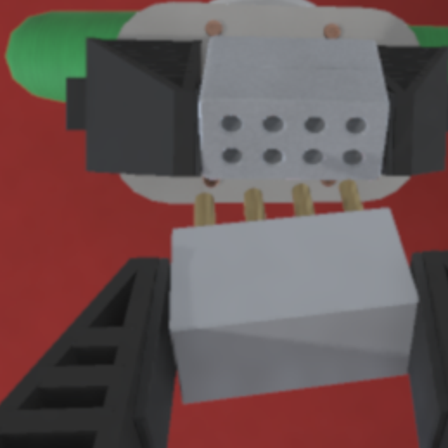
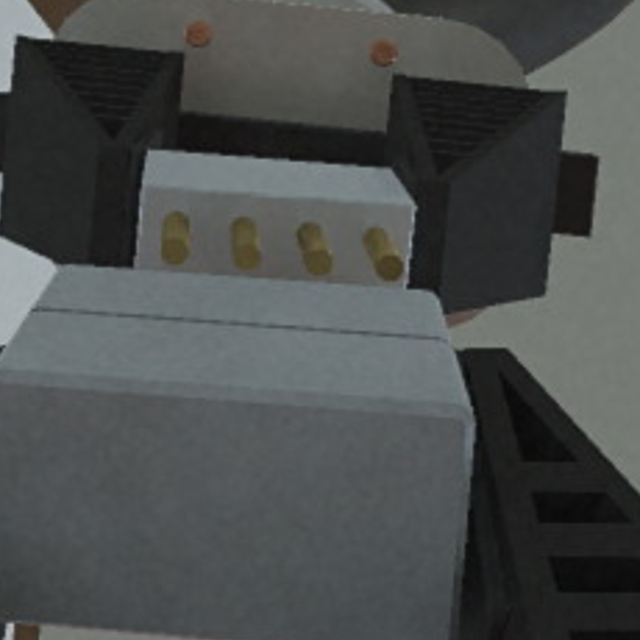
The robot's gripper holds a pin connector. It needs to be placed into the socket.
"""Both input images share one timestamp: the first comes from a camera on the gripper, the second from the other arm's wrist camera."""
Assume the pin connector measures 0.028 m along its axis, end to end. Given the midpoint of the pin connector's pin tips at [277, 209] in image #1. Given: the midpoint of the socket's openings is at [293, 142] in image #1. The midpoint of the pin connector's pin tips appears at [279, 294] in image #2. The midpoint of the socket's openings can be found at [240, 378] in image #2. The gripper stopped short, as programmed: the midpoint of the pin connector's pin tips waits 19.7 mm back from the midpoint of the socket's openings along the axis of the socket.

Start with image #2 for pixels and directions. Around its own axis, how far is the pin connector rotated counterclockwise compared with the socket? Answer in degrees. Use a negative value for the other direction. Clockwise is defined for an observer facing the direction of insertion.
2
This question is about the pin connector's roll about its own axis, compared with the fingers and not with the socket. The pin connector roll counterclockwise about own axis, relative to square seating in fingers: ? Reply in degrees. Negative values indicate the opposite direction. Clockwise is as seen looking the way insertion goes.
0
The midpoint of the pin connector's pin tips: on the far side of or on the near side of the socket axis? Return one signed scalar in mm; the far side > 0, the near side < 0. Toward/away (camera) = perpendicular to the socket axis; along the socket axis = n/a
-1.2
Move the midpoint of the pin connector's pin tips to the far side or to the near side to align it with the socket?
far side
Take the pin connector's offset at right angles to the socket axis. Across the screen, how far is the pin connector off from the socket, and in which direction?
3.0 mm to the right
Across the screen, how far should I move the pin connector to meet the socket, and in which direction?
3.0 mm to the left
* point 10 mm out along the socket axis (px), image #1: [294, 176]
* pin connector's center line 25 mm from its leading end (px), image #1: [295, 334]
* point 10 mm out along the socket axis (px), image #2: [246, 336]
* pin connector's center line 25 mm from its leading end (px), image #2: [265, 226]
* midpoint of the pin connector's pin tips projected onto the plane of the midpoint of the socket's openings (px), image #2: [273, 369]
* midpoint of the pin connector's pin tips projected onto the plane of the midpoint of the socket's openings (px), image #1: [278, 137]
